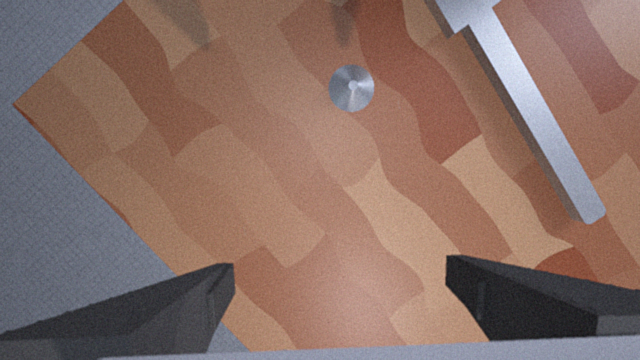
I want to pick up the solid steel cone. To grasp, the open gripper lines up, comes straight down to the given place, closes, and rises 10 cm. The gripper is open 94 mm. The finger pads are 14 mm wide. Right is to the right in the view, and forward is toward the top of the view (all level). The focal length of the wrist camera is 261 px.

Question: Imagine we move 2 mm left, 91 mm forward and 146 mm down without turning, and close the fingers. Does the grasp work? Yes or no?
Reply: No

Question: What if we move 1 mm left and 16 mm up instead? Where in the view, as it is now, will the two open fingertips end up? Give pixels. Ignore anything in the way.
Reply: (220, 298) and (464, 289)

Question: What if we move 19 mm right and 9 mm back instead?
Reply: (279, 295) and (485, 287)

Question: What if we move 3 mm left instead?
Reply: (228, 277) and (439, 270)

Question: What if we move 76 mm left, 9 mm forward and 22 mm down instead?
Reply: (98, 242) and (280, 235)

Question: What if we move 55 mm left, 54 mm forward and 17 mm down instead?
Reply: (123, 153) and (321, 147)

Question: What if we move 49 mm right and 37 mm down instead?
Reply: (337, 245) and (494, 239)

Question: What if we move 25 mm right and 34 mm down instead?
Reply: (297, 247) and (459, 241)

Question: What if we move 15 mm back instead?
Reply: (236, 309) and (442, 301)
